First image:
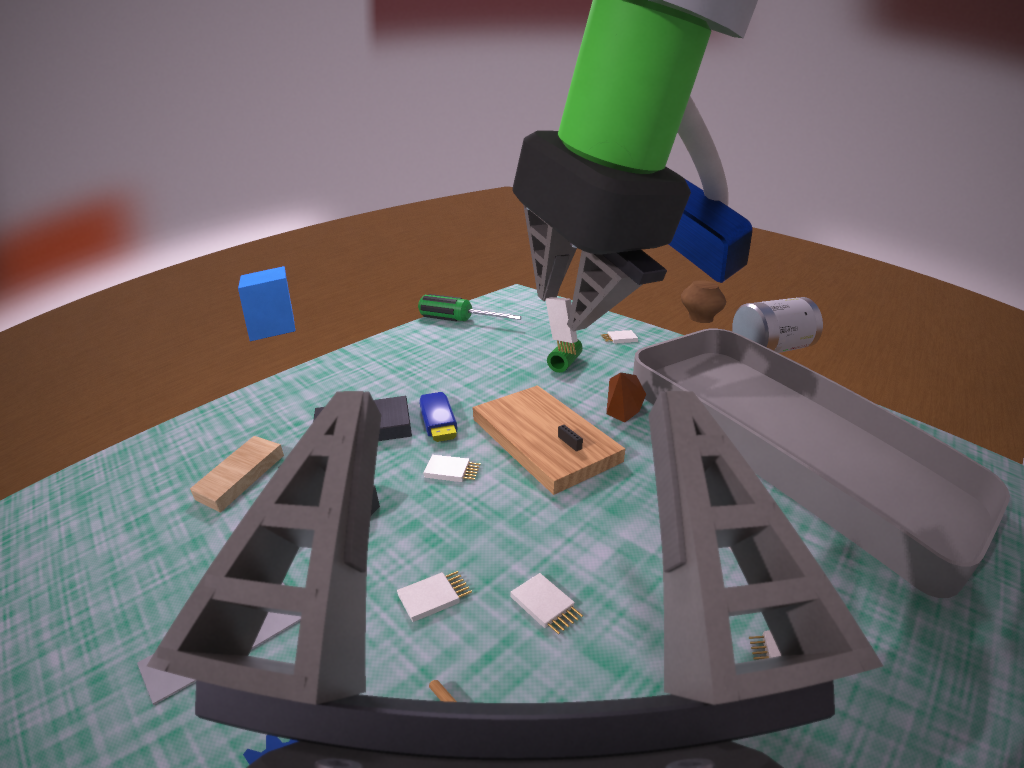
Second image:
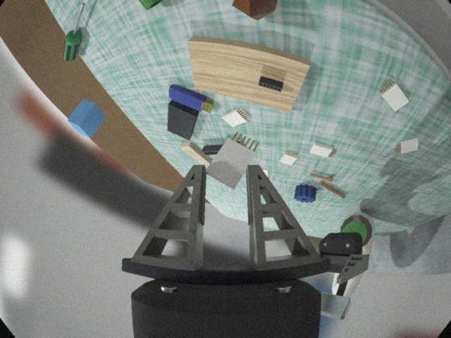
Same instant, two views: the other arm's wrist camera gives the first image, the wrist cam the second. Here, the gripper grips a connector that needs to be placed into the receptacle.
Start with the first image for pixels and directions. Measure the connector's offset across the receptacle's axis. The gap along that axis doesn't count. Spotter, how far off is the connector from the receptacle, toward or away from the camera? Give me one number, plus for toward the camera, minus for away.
-2.9 mm

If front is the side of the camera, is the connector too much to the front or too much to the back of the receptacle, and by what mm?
Too much to the back, 2.9 mm.

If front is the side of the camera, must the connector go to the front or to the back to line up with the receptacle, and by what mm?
To the front, 2.9 mm.

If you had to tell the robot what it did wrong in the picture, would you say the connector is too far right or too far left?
I'd say it's too far left.

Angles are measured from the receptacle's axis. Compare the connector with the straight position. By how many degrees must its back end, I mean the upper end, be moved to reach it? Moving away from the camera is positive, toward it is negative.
-9°

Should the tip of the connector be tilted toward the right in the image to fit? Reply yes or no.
no

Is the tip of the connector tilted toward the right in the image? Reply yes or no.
yes
